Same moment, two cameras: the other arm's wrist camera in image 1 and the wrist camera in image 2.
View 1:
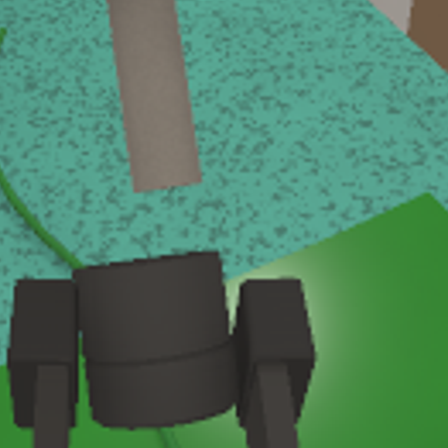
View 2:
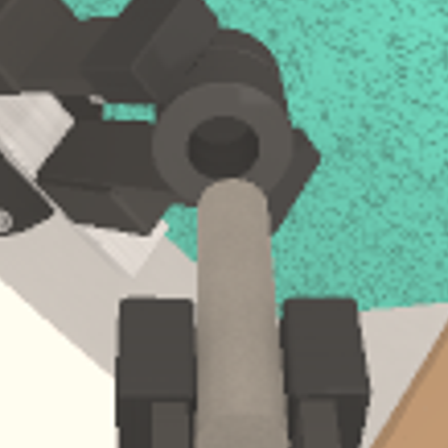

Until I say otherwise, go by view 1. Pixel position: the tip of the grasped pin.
(168, 188)
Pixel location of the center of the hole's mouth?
(145, 260)
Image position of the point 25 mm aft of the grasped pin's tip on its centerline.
(144, 26)
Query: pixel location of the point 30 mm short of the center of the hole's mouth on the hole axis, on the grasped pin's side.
(120, 67)
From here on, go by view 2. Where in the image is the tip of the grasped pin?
(232, 208)
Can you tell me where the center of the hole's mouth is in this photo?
(223, 148)
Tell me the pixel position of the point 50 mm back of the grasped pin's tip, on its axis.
(241, 435)
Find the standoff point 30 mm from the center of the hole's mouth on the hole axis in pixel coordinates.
(231, 253)
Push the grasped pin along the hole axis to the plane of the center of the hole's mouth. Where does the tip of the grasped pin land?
(230, 175)
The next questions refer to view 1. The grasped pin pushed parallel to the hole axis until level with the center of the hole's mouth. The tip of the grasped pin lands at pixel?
(177, 256)
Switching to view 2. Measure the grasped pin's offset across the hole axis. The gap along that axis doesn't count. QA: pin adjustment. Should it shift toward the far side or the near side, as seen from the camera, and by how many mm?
Near side, 5.0 mm
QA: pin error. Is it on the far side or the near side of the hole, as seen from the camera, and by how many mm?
Far side, 5.0 mm
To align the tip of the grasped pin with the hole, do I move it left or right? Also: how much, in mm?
Left, 0.7 mm
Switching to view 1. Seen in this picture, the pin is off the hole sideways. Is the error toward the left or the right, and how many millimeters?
Toward the right, 4.8 mm
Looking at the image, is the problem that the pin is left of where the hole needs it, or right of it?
It's right of it.
